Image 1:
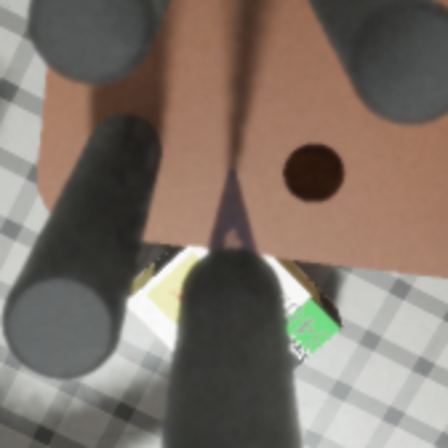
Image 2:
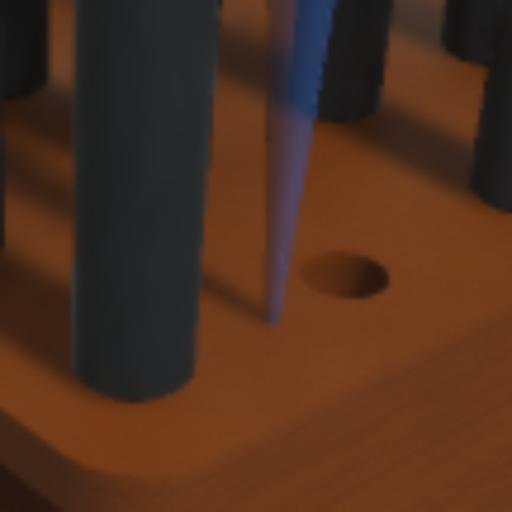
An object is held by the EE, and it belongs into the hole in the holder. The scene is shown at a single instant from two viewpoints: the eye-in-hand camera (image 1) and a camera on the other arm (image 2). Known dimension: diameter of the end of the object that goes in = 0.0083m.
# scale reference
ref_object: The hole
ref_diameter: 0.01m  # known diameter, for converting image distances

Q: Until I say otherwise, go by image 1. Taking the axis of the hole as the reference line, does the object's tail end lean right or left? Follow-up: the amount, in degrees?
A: 0.0°
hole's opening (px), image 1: (313, 173)
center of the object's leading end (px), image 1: (231, 173)
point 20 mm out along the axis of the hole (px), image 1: (323, 210)
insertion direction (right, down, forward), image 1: [0.00, -0.24, 0.97]
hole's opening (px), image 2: (344, 274)
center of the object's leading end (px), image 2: (271, 320)
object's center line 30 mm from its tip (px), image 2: (296, 49)
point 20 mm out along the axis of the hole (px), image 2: (364, 107)
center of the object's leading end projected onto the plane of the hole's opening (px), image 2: (271, 321)
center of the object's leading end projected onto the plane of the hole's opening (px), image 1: (231, 173)
